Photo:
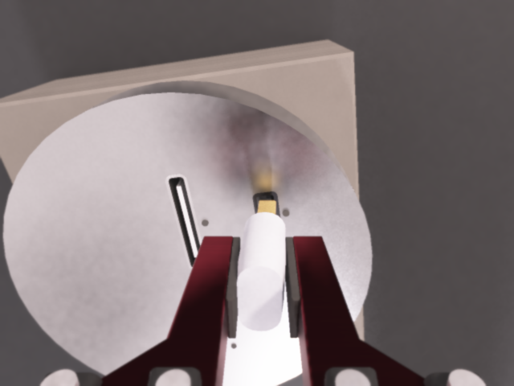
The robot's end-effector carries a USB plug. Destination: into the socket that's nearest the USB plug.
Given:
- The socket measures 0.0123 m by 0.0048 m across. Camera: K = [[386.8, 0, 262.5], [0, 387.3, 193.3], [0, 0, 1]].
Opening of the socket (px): [267, 215]
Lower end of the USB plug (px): [267, 219]
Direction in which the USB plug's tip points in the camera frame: [0.06, -0.44, 0.90]
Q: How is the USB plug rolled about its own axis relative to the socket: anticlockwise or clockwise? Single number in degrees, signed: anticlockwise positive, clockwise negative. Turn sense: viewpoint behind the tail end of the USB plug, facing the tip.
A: -8
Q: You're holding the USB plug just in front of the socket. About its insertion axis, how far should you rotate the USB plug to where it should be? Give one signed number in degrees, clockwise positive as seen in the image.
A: -8°
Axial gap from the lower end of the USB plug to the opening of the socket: 4 mm
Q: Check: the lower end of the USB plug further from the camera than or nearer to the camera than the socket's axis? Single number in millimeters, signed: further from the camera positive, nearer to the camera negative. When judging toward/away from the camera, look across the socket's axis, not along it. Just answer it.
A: -1
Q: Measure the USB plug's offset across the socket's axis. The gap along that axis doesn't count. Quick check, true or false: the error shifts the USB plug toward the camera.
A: True
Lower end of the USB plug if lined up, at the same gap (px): [267, 222]
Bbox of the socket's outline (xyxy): [256, 194, 278, 234]
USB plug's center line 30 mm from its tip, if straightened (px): [268, 292]
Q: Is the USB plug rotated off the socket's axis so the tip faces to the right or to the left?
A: Right
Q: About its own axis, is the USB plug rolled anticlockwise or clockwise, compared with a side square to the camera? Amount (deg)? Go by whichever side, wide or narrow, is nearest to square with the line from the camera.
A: Anticlockwise, 4°
